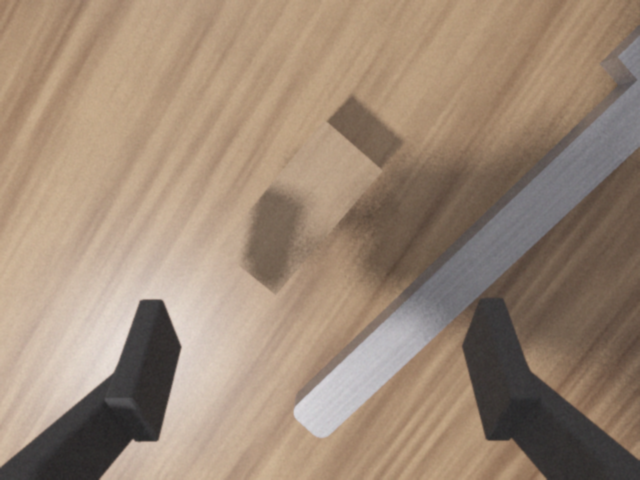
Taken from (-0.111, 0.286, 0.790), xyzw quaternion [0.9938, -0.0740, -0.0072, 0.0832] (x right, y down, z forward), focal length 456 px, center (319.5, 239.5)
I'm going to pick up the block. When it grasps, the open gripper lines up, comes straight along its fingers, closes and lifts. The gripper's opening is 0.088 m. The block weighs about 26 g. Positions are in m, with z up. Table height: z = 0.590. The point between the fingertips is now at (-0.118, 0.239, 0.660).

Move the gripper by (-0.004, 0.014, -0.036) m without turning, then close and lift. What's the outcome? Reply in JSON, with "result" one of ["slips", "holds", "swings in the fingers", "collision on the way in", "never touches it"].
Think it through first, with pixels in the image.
Open fingertips: (186, 256) and (424, 255)
Their height above the table: 0.034 m
Way in: clear.
Between the pads: nothing. They close 0.006 m short of it.
Answer: {"result": "never touches it"}
